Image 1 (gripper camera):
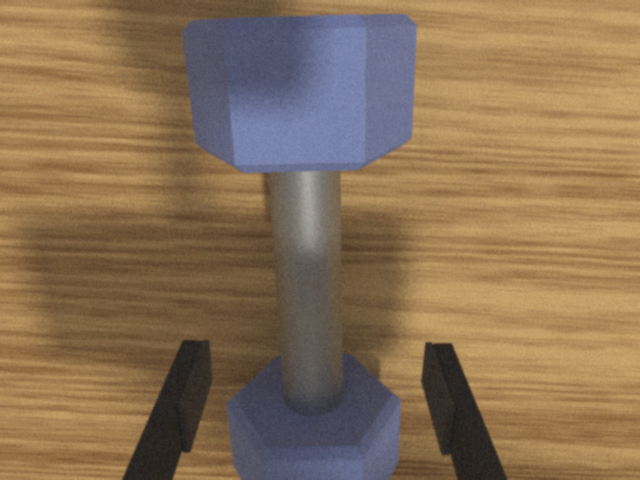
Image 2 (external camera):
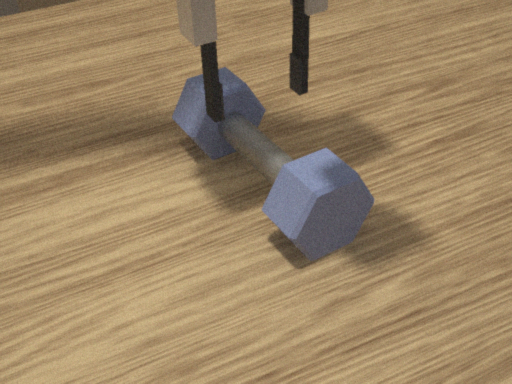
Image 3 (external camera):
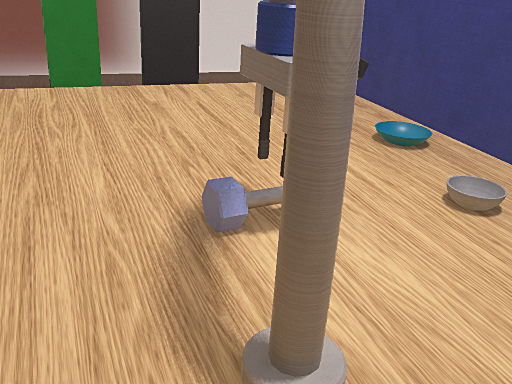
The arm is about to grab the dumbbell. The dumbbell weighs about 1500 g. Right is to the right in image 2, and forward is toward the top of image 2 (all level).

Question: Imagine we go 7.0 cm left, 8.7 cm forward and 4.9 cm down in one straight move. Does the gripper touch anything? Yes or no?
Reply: Yes
